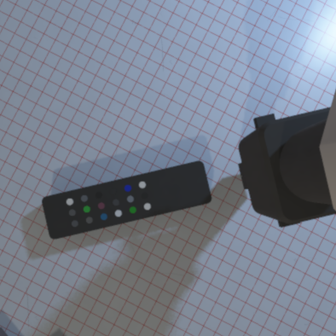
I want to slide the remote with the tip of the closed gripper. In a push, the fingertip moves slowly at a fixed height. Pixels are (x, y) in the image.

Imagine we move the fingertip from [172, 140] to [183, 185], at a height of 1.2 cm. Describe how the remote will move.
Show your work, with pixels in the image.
In the image, it goes mostly down.
The center of mass is at [128, 199].
The push's line passes right of the center of mass.
Pushing down, right of the center of mass, turns it clockwise.
Answer: It slides, and turns clockwise by about 20° (seen from above).
